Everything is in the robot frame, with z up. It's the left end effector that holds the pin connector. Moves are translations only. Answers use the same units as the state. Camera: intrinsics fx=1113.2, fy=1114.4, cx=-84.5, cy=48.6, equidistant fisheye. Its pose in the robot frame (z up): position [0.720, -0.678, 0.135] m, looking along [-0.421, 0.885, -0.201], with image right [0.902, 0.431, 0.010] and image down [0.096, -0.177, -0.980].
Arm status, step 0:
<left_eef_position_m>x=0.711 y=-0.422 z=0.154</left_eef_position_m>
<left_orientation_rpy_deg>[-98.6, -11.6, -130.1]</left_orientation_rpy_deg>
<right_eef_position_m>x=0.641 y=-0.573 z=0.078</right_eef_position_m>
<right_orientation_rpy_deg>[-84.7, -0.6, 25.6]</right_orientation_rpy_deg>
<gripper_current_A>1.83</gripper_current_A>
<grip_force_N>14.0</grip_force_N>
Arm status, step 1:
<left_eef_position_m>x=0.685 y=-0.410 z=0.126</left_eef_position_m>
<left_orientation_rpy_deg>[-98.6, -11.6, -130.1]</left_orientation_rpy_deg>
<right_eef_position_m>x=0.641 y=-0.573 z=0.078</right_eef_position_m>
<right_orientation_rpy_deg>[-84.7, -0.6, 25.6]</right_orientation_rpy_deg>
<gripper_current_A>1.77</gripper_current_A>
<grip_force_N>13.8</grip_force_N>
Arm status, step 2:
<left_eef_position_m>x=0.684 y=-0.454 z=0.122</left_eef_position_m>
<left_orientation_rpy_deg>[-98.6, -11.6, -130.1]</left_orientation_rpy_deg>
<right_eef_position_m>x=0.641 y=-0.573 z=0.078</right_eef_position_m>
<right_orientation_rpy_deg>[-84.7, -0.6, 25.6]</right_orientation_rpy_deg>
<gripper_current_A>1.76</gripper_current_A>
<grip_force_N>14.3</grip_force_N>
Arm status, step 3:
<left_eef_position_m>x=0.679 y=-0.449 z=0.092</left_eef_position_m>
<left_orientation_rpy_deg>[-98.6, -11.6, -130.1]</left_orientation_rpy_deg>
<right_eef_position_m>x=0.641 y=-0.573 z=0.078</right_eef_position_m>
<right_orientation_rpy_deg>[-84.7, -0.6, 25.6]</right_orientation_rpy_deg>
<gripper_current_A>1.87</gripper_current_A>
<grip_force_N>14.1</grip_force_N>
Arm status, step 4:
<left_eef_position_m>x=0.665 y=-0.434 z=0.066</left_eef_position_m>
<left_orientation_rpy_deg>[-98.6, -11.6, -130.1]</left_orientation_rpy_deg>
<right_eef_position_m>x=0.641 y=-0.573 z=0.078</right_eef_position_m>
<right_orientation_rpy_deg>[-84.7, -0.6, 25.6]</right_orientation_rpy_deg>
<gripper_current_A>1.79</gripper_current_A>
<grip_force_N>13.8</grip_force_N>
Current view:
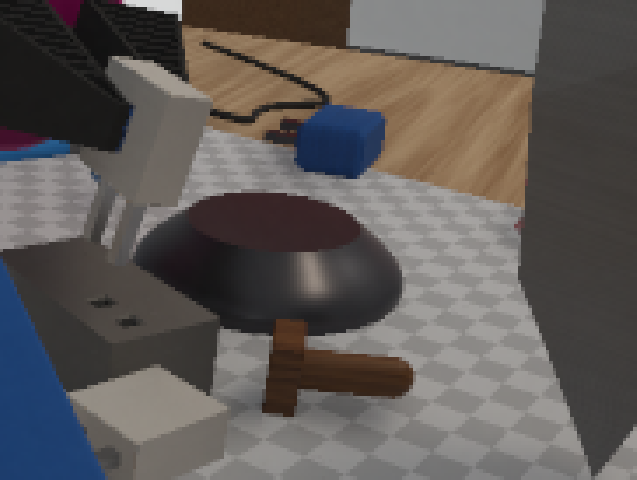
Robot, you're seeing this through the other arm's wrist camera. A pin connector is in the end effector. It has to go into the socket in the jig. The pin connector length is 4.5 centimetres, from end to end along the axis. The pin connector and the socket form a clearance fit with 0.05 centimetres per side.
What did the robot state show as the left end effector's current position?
x=0.665 y=-0.434 z=0.066
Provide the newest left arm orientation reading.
[-98.6, -11.6, -130.1]
